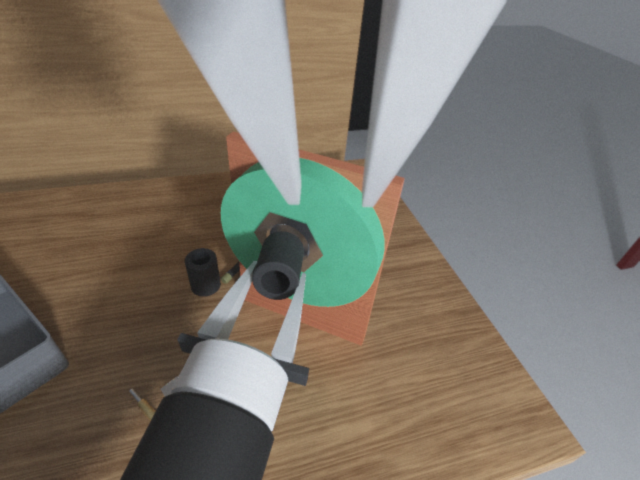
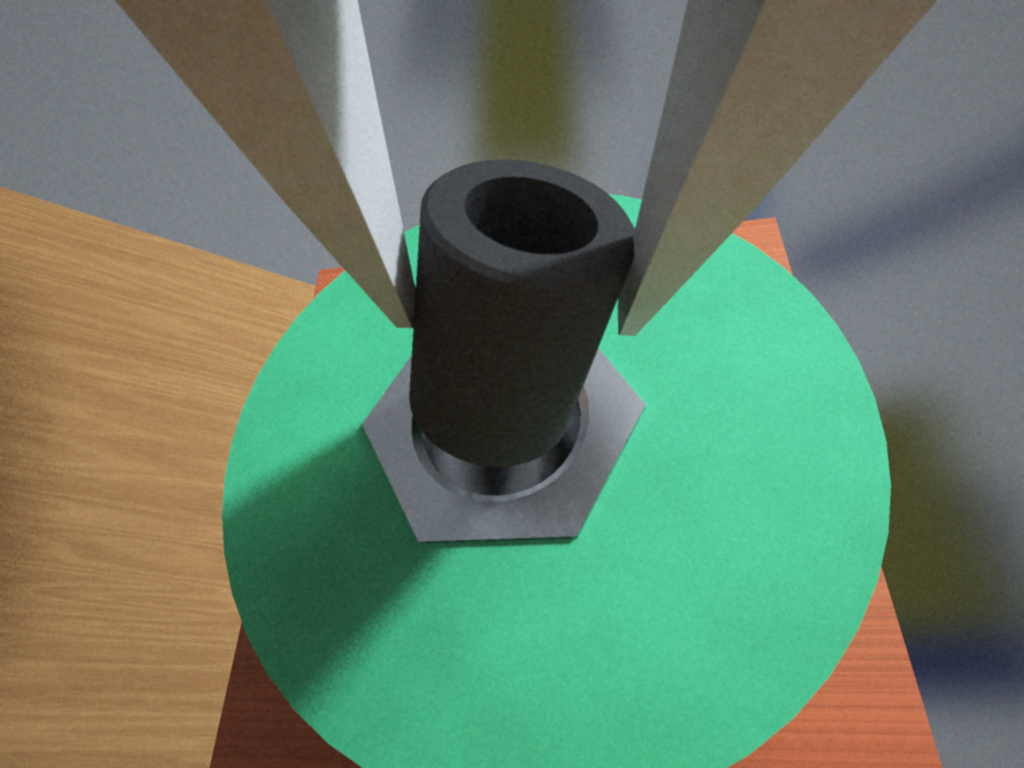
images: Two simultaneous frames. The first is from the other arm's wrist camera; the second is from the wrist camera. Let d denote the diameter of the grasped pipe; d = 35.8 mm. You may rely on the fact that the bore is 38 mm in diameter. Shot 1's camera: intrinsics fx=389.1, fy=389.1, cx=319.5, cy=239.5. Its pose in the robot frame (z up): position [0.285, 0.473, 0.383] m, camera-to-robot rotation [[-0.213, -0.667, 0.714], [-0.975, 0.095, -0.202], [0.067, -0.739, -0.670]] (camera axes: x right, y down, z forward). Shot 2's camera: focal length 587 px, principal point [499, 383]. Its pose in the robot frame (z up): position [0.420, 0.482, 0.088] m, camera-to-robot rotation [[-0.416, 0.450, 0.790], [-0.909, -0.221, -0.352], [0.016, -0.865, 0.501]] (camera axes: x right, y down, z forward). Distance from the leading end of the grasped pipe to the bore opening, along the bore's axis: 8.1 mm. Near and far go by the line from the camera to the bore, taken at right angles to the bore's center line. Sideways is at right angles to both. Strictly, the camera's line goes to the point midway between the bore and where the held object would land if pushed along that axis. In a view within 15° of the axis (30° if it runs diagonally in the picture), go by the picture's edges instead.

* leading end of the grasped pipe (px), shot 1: [283, 249]
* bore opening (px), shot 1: [287, 243]
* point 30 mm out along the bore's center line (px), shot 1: [271, 265]
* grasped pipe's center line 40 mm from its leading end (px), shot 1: [276, 276]
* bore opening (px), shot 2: [498, 414]
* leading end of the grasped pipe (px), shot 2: [490, 398]
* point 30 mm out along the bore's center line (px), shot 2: [469, 343]
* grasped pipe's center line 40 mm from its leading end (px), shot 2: [523, 249]
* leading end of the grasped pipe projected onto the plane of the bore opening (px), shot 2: [497, 414]
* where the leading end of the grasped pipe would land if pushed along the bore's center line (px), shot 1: [287, 243]
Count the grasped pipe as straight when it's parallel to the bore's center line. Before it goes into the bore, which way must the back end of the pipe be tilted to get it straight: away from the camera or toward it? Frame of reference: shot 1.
The back end must be tilted 18.8° away from the camera.
